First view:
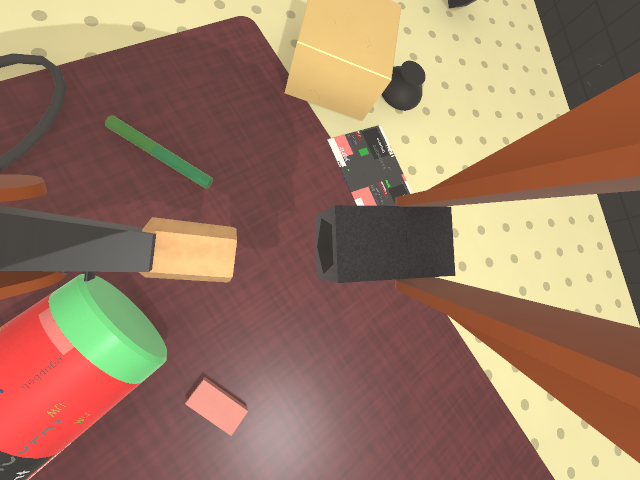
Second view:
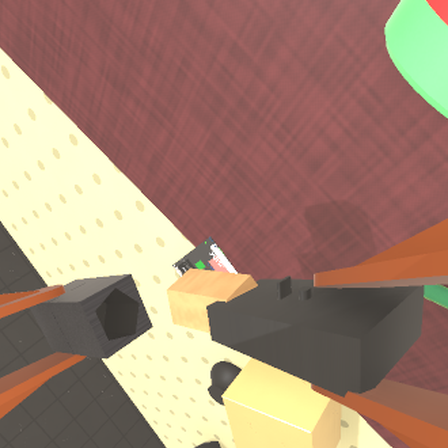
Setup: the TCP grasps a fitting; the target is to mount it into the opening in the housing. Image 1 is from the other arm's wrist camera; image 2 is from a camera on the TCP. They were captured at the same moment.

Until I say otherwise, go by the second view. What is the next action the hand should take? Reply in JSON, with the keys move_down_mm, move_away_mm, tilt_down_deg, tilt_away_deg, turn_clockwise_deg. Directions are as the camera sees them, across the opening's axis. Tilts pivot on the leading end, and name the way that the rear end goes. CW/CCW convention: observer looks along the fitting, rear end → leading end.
{"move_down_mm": 4.7, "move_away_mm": -5.2, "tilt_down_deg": -9, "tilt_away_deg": 1, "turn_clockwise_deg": -6}
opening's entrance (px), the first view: [324, 245]
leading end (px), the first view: [233, 255]
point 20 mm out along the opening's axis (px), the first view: [251, 247]
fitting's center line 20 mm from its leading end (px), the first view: [153, 248]
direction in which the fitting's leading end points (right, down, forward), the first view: [0.94, 0.11, 0.33]
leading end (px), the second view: [186, 298]
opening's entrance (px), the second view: [119, 315]
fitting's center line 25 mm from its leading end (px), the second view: [258, 311]
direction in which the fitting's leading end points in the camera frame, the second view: [-0.73, -0.17, 0.66]
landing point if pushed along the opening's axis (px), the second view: [132, 300]
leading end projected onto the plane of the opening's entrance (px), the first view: [318, 253]

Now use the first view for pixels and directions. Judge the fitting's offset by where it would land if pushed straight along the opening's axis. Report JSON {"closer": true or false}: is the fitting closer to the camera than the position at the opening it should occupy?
{"closer": false}

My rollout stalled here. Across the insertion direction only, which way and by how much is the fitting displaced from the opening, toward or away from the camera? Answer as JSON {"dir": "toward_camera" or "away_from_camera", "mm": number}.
{"dir": "away_from_camera", "mm": 6.7}
